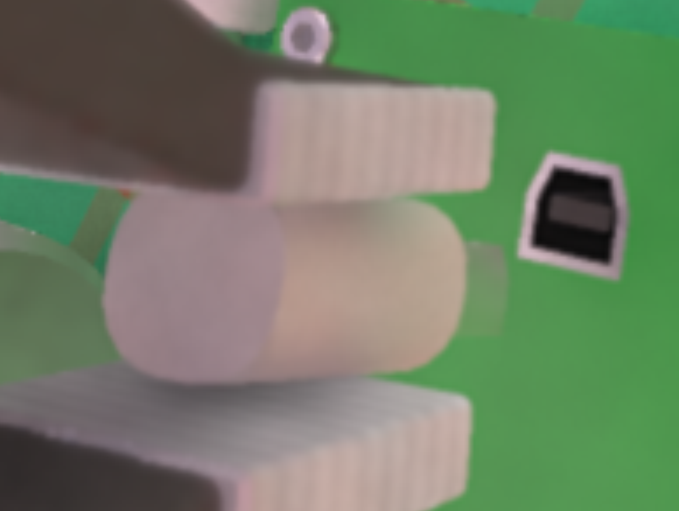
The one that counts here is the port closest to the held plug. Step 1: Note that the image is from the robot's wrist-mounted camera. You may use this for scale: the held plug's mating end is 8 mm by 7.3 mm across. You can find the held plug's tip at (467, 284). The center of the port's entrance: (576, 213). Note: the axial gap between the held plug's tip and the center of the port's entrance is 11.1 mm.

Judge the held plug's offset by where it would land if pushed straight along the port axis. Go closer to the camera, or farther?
Closer.
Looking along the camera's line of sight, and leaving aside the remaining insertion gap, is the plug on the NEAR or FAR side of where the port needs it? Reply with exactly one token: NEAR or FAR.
FAR
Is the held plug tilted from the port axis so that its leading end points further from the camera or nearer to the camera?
Further
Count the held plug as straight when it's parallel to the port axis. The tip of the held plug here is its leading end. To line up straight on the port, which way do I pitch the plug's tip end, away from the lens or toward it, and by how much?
Toward the lens, 6°
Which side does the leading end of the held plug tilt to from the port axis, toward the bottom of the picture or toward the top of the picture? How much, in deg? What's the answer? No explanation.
Down, 7°
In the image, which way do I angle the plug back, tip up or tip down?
Tip up
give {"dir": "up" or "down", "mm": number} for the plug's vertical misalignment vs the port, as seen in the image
{"dir": "down", "mm": 5}
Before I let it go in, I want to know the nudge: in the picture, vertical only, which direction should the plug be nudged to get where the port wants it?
Up
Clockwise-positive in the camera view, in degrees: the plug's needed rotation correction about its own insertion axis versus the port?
5°
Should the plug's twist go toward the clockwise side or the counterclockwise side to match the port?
clockwise
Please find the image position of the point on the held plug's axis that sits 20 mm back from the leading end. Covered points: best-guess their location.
(328, 280)
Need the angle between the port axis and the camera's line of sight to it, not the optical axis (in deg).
30°
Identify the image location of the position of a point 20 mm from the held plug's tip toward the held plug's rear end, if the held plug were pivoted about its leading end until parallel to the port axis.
(307, 316)
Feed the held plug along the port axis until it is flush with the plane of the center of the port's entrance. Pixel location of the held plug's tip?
(535, 271)
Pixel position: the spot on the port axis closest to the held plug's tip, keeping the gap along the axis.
(510, 222)
